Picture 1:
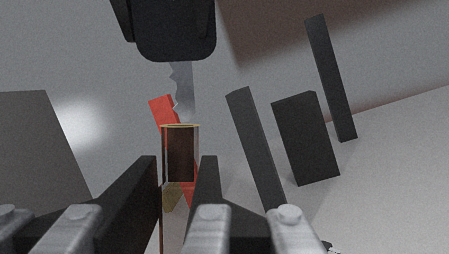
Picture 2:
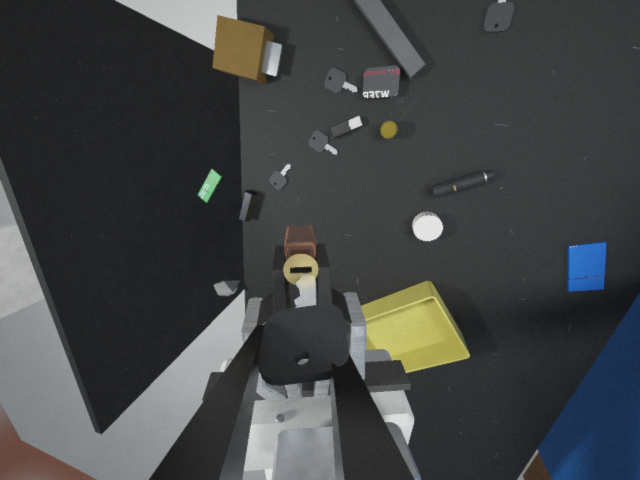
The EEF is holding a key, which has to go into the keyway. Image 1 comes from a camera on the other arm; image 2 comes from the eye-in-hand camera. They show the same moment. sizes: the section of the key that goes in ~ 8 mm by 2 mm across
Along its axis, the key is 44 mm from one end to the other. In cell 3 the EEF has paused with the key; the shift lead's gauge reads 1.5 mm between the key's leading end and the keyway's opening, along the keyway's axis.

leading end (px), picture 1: (184, 121)
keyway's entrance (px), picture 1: (180, 125)
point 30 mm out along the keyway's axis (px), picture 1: (178, 35)
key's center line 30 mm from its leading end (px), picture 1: (175, 26)
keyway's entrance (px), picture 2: (300, 269)
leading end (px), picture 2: (305, 276)
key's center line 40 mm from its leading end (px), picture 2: (303, 364)
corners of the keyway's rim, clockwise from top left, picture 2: (289, 267), (311, 266), (311, 272), (290, 273)
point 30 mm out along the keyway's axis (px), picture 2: (302, 313)
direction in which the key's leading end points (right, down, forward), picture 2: [0.00, -0.43, 0.90]
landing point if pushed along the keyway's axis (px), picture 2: (305, 274)
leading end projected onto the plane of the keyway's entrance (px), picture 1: (184, 126)
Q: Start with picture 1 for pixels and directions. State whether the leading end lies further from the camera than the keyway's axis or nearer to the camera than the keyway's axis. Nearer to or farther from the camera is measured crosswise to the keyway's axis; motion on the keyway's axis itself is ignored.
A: nearer
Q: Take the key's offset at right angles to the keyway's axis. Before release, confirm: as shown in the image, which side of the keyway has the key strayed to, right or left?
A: Right
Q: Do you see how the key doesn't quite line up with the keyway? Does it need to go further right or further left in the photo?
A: It needs to go further left.
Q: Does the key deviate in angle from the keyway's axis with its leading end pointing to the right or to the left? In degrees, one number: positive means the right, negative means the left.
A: 4
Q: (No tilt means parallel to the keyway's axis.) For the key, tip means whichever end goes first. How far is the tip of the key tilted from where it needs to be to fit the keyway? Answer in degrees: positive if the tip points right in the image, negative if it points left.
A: +4°
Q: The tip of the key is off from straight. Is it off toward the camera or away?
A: away
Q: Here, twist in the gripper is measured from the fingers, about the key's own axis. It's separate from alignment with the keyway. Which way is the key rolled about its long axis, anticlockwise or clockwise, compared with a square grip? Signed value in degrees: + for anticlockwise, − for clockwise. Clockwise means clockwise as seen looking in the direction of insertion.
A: 11
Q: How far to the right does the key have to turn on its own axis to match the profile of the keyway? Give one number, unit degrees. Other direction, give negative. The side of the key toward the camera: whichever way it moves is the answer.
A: -9
